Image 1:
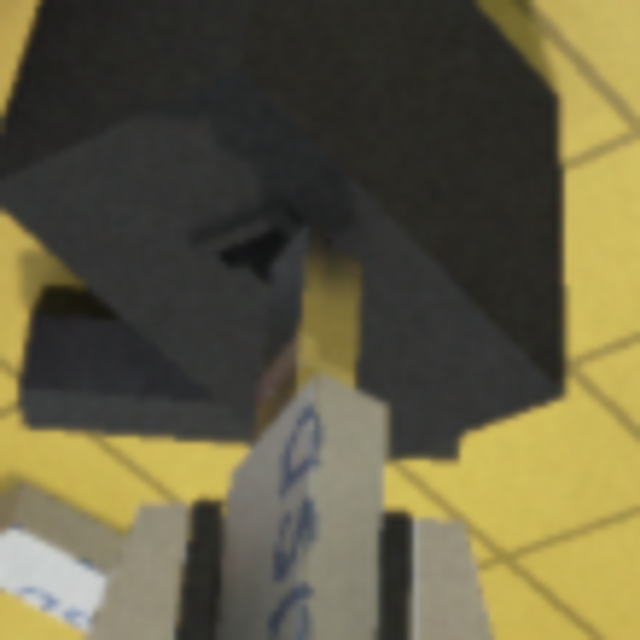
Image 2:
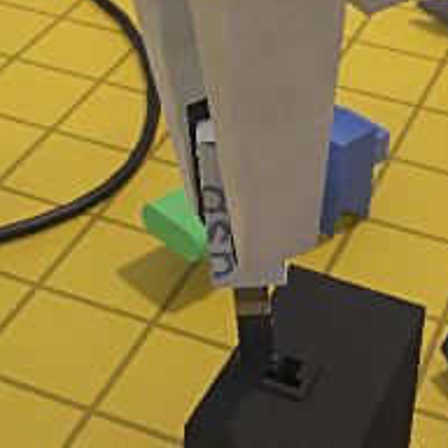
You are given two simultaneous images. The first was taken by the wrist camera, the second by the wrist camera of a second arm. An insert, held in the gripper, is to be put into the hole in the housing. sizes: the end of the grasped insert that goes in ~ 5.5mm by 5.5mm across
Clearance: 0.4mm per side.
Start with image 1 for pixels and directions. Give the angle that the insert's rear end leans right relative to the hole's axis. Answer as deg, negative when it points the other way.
2
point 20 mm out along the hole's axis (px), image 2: (295, 268)
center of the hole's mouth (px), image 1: (269, 263)
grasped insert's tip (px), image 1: (321, 255)

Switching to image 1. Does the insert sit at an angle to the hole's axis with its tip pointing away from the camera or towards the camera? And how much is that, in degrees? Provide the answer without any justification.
8° away

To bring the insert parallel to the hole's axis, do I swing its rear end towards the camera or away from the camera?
away
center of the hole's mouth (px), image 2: (287, 370)
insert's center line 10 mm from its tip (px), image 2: (253, 305)

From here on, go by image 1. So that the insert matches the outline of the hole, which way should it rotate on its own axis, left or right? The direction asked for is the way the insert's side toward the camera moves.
right

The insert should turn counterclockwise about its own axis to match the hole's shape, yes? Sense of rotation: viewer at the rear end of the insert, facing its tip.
no

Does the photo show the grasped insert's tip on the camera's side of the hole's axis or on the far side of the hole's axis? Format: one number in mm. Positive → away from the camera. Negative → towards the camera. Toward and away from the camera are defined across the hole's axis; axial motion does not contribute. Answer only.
-3.4

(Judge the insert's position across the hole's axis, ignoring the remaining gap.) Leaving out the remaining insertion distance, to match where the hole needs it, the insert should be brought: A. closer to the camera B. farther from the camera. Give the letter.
B
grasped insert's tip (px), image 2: (258, 354)

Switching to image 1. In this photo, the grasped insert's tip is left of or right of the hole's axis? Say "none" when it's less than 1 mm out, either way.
right
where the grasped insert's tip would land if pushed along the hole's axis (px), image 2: (258, 360)
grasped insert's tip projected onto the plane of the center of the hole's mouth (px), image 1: (323, 241)
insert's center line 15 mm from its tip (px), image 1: (308, 427)

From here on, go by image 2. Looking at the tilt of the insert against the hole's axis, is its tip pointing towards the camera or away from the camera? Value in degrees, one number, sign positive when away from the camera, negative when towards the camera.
3

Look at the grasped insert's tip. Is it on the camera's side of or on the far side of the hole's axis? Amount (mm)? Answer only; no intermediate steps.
1.7 mm to the far side

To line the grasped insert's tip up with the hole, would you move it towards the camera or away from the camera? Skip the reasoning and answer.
towards

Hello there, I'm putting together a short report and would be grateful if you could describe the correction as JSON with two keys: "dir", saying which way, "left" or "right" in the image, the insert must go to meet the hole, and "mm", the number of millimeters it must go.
{"dir": "right", "mm": 4.9}

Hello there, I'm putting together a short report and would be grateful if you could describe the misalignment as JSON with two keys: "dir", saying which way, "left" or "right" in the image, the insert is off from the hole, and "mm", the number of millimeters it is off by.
{"dir": "left", "mm": 4.9}
